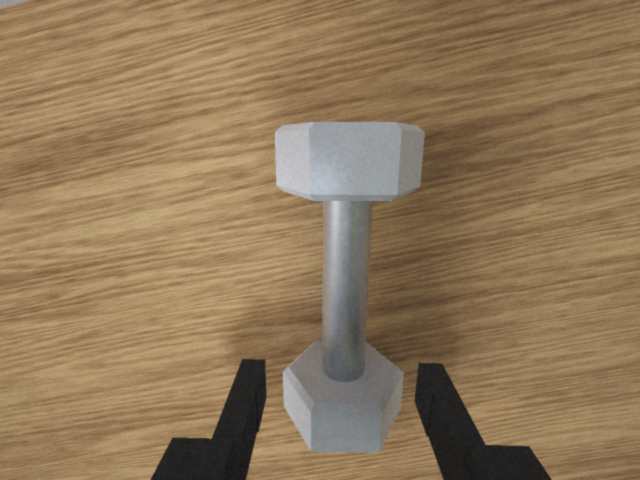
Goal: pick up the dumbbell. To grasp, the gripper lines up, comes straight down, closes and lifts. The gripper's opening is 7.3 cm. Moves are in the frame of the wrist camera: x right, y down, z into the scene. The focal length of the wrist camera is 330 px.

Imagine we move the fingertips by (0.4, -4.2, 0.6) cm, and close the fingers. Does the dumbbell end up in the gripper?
No

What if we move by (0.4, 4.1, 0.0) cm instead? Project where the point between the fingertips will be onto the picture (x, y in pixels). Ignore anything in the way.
(349, 464)

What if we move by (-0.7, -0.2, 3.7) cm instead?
(324, 350)
